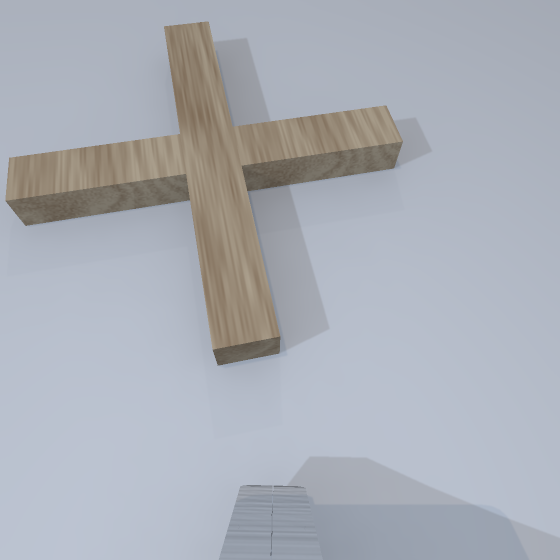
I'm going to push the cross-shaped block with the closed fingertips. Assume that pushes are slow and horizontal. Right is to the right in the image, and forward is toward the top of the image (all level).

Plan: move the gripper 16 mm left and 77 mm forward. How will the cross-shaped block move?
It slides along with almost no turn.

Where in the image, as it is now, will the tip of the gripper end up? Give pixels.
(221, 227)

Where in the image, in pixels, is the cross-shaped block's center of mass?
(212, 163)
